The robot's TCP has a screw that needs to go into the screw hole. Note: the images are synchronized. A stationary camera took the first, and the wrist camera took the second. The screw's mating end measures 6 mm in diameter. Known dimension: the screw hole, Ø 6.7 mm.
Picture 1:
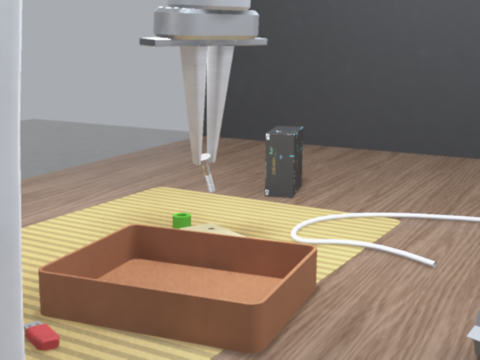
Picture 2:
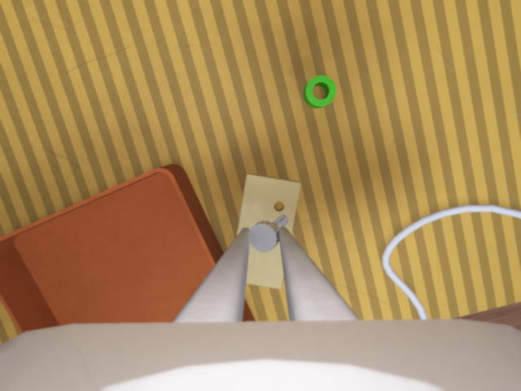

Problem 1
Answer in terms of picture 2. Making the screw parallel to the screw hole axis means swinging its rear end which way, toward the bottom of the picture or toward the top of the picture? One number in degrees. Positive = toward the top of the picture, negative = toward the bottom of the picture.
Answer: 2

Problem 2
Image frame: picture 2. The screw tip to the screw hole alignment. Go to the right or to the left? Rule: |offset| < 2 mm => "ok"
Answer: ok

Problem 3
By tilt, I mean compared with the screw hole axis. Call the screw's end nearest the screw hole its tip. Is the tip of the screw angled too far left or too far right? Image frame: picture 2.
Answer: Too far right
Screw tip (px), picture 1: (212, 190)
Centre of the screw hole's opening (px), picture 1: (211, 228)
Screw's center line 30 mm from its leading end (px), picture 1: (204, 162)
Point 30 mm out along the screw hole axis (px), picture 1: (211, 197)
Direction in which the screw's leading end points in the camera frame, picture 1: [0.21, 0.87, 0.44]
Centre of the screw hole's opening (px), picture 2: (279, 206)
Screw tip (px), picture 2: (283, 219)
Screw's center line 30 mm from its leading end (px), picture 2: (266, 234)
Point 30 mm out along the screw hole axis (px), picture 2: (281, 216)
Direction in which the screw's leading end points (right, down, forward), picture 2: [0.34, -0.18, 0.92]
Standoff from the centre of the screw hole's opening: 36.5 mm
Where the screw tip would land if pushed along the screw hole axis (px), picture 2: (280, 206)
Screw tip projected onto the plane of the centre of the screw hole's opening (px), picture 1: (212, 228)

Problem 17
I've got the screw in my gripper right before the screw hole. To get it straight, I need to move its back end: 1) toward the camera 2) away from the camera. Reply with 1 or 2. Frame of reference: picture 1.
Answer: 2
